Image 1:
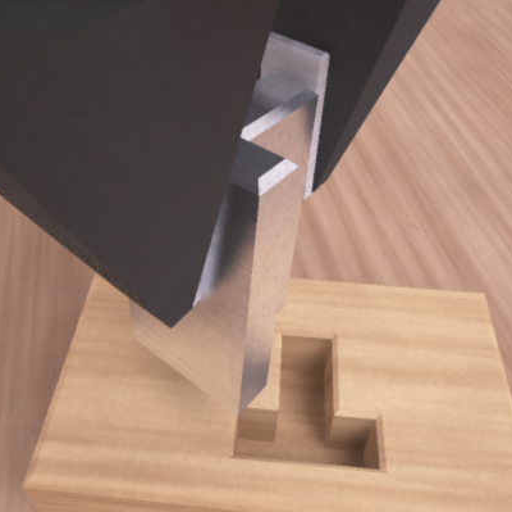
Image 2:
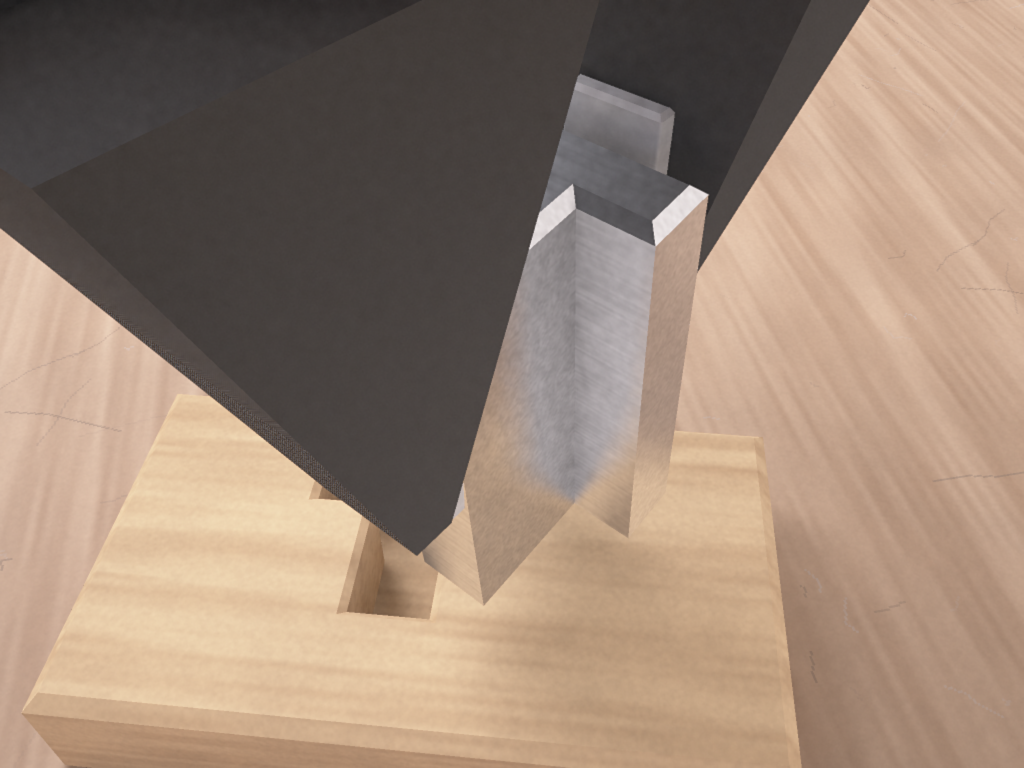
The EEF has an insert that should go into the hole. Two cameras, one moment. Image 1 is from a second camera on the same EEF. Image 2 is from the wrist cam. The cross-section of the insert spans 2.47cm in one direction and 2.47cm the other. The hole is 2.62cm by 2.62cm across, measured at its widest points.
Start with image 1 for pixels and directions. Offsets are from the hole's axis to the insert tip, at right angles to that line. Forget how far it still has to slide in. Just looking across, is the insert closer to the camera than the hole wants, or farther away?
farther away
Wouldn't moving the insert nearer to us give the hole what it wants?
Yes
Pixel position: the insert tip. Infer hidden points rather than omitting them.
(227, 335)
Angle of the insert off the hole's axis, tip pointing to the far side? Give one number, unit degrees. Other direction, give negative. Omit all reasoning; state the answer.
-5.3
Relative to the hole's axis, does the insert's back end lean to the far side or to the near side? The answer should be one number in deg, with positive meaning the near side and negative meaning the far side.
-5.3
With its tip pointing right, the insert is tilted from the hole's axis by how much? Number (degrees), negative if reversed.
-2.0
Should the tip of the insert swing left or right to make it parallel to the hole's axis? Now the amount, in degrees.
right, 2.0°
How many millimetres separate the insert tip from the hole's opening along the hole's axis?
10.4 mm
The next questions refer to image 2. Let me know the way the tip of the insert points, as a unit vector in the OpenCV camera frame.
[0.05, 0.64, 0.77]
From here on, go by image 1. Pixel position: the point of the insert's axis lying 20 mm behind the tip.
(232, 259)
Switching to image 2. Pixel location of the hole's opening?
(406, 524)
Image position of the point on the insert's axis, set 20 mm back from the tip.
(514, 414)
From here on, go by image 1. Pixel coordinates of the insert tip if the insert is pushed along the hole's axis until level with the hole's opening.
(227, 364)
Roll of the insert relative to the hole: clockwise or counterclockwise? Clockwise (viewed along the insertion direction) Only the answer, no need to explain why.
clockwise
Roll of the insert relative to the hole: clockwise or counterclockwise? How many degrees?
clockwise, 33.5°
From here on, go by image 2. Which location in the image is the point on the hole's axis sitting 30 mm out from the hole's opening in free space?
(383, 365)
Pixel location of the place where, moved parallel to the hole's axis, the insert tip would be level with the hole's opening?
(521, 562)
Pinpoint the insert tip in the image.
(522, 514)
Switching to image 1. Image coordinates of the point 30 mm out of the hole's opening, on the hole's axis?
(324, 298)
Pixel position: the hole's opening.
(306, 391)
